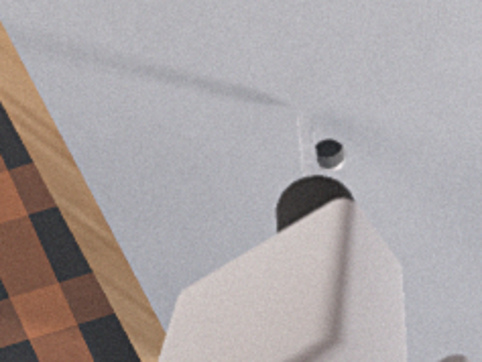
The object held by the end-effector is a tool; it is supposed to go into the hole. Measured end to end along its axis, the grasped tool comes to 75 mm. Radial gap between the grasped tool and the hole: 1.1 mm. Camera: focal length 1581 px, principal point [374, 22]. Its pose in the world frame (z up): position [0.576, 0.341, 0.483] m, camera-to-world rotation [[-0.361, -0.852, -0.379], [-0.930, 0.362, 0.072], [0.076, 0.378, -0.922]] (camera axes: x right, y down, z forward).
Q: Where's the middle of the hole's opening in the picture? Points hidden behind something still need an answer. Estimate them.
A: [328, 155]
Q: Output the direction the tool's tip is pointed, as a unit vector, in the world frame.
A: [-0.03, 0.03, -1.00]
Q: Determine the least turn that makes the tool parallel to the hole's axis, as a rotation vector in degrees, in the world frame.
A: [-2, -2, 0]
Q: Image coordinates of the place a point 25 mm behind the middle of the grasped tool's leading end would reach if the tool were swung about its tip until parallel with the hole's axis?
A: [311, 211]
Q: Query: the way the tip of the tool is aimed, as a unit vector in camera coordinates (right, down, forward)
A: [-0.09, -0.34, 0.94]
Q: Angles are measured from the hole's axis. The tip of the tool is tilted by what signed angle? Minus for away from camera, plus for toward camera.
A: -2°
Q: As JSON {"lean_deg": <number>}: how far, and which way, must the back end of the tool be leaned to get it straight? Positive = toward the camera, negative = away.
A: {"lean_deg": -2}
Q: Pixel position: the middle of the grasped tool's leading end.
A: [303, 112]
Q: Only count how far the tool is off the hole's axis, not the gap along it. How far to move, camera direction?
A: 6.8 mm away from the camera.
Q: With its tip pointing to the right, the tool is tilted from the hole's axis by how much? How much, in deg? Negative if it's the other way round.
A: -1
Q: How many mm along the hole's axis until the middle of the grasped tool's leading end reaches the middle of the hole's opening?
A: 1.1 mm
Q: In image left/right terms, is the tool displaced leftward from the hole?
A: Yes
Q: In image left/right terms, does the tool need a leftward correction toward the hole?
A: No
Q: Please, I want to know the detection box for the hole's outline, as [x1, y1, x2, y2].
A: [312, 140, 345, 169]
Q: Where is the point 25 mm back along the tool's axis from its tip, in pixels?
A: [314, 202]
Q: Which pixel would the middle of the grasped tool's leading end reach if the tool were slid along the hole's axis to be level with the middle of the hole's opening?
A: [302, 108]
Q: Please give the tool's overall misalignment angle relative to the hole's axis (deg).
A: 3°
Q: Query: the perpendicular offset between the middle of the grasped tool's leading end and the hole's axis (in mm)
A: 7.3 mm
